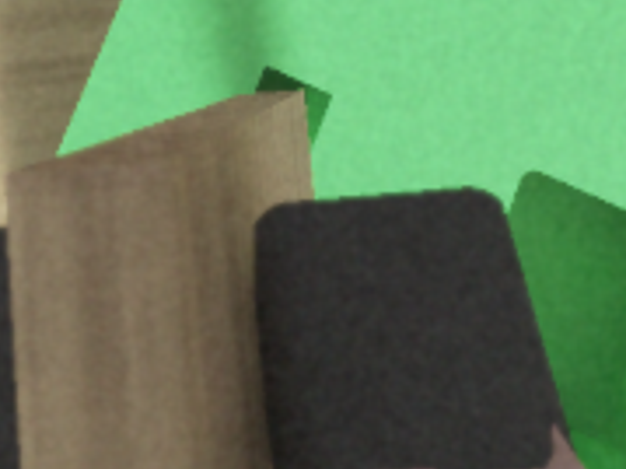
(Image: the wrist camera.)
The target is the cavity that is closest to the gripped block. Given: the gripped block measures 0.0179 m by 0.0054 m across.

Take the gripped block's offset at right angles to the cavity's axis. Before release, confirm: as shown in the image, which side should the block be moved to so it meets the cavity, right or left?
Left

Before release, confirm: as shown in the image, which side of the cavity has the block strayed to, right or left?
Right

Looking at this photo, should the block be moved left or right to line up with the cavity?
It should be moved left.

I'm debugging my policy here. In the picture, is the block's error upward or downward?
Downward

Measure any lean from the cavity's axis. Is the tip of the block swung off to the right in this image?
Yes.

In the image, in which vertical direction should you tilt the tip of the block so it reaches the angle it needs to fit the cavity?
Up

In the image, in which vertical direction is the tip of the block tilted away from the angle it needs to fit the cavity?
Down

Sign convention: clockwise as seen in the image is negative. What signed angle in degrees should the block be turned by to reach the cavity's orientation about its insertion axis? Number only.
-28

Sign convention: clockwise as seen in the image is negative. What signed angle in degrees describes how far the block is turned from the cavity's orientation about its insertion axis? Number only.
28
